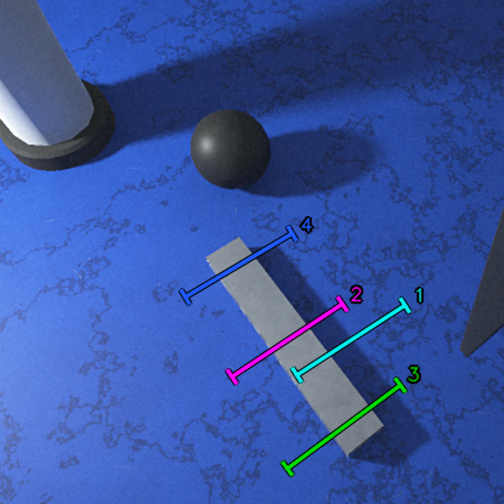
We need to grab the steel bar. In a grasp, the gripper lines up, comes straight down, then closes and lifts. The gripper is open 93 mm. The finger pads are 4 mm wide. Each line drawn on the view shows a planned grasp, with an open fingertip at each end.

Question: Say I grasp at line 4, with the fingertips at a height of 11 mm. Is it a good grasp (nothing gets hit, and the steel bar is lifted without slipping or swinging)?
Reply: No.
